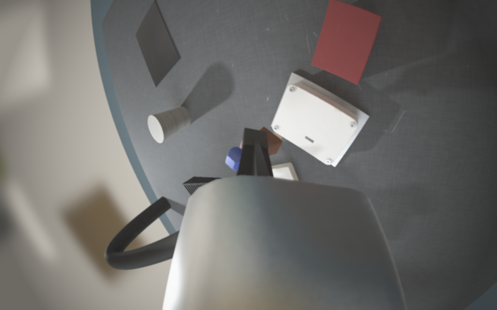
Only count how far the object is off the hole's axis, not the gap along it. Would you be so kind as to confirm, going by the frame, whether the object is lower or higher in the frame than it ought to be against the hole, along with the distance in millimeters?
Higher, 9 mm
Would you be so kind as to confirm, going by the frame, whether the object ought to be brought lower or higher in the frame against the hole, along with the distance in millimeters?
Lower, 9 mm
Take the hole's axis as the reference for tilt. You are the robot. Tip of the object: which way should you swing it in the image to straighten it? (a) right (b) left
b
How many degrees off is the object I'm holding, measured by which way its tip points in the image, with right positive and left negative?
7°
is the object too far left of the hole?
yes
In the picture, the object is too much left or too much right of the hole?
Too much left
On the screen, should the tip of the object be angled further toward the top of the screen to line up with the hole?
Yes
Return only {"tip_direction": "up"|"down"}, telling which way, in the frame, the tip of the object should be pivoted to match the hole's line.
{"tip_direction": "up"}
